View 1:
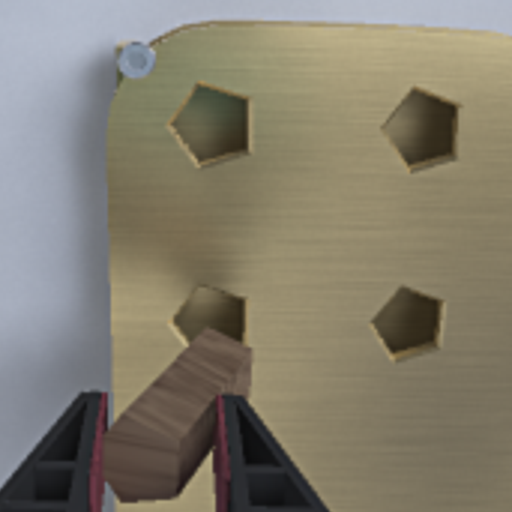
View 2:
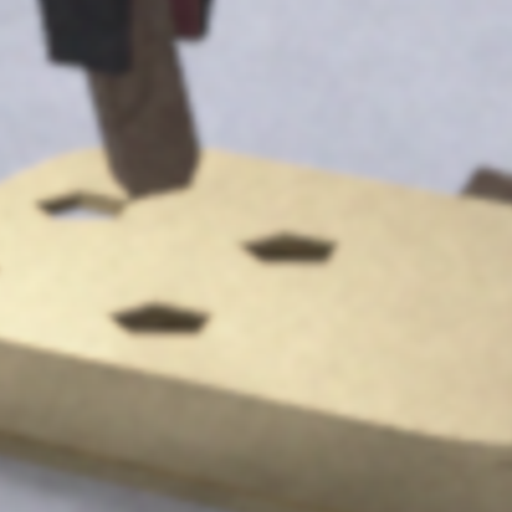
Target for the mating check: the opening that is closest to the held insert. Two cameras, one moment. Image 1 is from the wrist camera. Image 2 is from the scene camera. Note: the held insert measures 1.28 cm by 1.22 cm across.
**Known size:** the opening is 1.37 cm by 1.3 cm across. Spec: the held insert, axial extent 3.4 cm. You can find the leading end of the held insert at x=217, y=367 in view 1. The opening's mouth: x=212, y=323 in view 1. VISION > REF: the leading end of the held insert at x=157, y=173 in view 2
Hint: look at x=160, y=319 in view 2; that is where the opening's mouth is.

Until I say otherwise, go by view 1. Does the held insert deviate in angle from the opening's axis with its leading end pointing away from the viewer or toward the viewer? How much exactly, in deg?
5 degrees away
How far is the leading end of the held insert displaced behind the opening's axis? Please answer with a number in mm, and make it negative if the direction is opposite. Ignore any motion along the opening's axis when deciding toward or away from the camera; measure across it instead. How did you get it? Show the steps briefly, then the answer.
View 1: leading end at x=217, y=367, opening at x=212, y=323
View 2: leading end at x=157, y=173, opening at x=160, y=319
Let g be the gap along the axis, d the offset away from view 1's camera, and s the offset to the right in view 1
s ≈ 0.1 mm
In view 1 it looks 6.9 mm out along the axis: 0.37 g + 0.93 d = 6.9
In view 2 it looks 19.5 mm out along the axis: 0.94 g - 0.14 d + 0.31 s = 19.5
Solving: g = 20.6 mm, d = -0.8 mm
Final answer: -0.8
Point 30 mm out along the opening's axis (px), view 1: x=220, y=399
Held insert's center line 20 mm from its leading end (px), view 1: x=174, y=418
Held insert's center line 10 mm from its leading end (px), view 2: x=142, y=111
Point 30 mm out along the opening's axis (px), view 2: x=164, y=106
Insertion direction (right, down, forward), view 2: [-0.01, 0.93, 0.37]
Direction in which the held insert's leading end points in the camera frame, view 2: [0.21, 0.78, 0.60]
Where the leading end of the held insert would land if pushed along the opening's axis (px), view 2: x=155, y=318
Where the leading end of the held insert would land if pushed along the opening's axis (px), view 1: x=212, y=319
